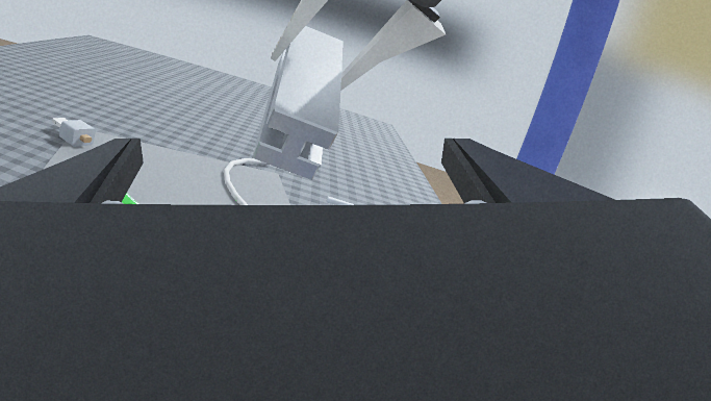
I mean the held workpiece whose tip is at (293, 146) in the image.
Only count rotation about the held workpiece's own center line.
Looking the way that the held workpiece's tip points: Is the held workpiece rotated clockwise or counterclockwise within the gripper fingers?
clockwise
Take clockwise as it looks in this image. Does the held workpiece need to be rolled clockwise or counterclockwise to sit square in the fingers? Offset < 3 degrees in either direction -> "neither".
clockwise
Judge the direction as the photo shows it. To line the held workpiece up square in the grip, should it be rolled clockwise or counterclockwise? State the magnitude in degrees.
15 degrees clockwise
